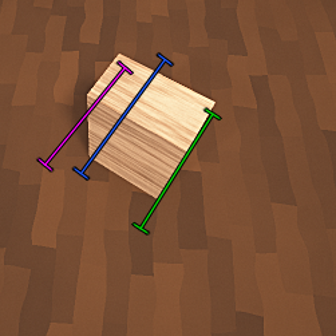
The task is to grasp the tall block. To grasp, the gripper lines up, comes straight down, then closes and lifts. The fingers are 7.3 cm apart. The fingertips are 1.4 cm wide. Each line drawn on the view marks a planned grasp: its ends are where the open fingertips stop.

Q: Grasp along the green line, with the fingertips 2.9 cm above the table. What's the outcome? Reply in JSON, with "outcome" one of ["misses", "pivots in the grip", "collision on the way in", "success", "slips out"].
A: {"outcome": "success"}
